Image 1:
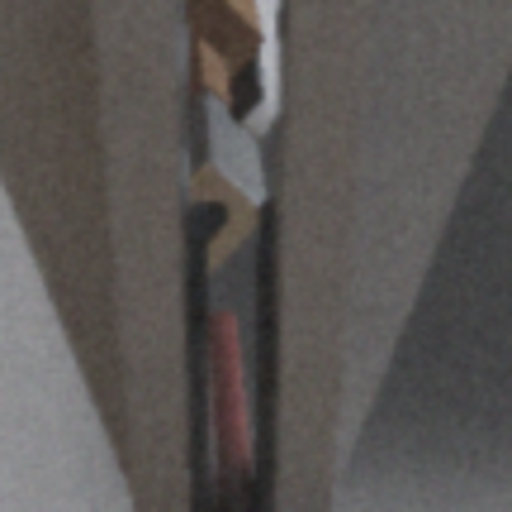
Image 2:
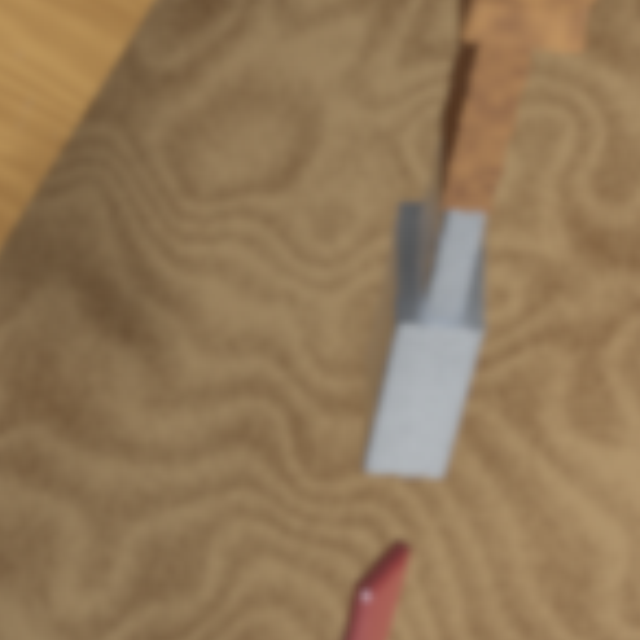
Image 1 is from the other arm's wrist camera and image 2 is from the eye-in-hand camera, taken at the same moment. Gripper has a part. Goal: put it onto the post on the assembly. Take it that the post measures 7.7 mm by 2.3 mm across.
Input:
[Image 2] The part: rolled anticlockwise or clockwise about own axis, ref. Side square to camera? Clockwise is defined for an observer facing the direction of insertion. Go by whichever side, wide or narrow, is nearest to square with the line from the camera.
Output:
anticlockwise
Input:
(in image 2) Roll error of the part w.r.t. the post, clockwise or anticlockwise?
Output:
anticlockwise
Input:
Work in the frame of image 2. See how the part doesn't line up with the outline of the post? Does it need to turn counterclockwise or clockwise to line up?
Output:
clockwise
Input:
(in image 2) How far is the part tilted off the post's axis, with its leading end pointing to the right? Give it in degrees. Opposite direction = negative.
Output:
0
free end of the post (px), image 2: [383, 566]
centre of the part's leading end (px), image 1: [193, 236]
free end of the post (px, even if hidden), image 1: [216, 353]
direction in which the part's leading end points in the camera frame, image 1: [0.04, 0.45, -0.89]
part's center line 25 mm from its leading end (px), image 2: [448, 231]
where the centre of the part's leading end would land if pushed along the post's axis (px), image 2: [367, 563]
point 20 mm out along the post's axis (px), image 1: [209, 265]
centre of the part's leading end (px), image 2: [404, 413]
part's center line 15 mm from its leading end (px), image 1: [190, 185]
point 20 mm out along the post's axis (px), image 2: [413, 448]
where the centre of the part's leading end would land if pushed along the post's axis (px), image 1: [200, 342]
